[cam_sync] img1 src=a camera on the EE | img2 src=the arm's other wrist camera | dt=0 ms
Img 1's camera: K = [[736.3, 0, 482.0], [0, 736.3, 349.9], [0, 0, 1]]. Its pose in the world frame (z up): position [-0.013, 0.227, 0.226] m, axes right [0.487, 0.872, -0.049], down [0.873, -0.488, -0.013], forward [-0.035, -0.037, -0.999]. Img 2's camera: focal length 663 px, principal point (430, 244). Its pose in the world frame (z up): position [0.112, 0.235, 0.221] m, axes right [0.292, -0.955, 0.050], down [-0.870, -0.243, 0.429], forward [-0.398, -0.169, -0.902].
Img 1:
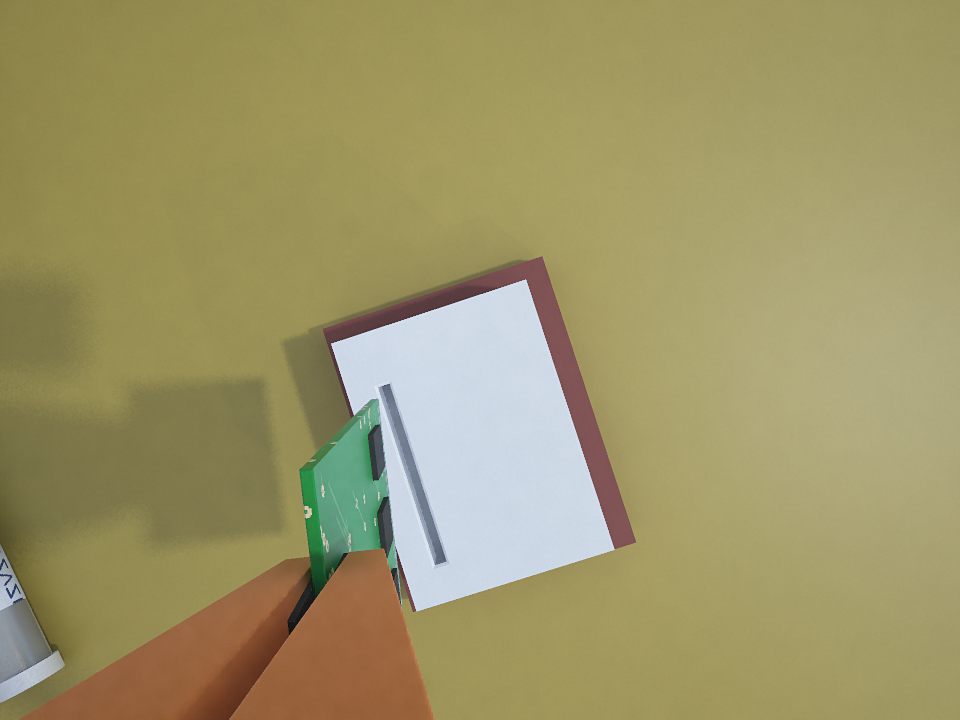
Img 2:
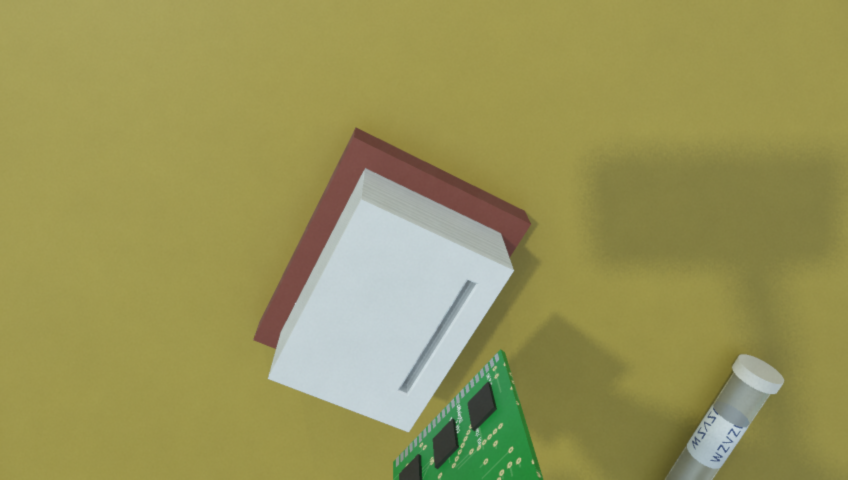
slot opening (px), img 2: (436, 340)
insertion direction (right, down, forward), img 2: [-0.05, -0.43, 0.90]
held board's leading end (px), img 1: (387, 509)
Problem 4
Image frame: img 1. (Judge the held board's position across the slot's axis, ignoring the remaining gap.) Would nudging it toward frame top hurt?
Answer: No
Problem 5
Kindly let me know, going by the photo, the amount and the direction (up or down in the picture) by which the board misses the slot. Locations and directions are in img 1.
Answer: Down, 1.6 mm
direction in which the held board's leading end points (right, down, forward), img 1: [-0.03, -0.05, 1.00]
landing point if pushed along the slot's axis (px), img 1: (412, 480)
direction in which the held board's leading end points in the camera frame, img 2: [-0.04, -0.33, 0.94]
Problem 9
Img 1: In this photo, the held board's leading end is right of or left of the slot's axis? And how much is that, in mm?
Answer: 0.2 mm right
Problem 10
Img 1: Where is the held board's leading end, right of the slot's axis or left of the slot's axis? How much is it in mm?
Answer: 0.2 mm right
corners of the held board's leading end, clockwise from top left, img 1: (371, 401), (378, 400), (403, 615), (395, 616)
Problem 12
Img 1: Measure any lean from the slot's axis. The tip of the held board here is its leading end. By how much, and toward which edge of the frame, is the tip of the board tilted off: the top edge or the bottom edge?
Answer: 4° toward the top edge
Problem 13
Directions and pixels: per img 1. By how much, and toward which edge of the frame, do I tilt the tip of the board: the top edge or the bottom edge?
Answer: 4° toward the bottom edge
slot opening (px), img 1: (411, 474)
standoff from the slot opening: 35.6 mm
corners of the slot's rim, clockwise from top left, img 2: (467, 280), (476, 284), (407, 394), (398, 391)
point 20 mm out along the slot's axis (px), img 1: (398, 488)
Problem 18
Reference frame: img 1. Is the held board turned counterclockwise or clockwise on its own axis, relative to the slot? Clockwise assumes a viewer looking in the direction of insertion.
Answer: clockwise
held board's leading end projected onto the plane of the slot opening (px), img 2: (439, 336)
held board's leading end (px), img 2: (447, 408)
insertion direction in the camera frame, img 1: [0.05, 0.01, 1.00]
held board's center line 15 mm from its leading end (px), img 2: (451, 441)
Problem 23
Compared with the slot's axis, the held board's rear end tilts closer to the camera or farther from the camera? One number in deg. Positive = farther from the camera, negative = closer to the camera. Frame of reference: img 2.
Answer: -6
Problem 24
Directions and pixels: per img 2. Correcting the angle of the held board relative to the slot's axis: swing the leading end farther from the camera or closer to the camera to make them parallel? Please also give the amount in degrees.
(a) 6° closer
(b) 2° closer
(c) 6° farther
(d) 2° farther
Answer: a
